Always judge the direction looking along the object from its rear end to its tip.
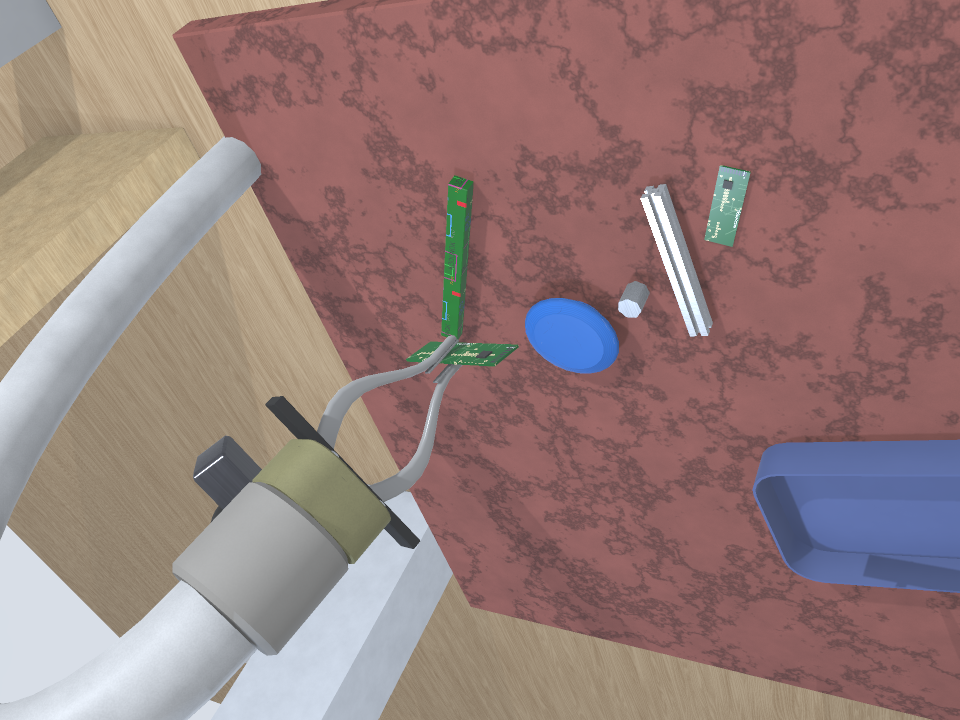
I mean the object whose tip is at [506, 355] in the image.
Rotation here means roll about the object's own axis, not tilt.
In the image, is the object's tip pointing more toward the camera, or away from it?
Toward
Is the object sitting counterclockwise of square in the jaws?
Yes
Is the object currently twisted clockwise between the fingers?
No
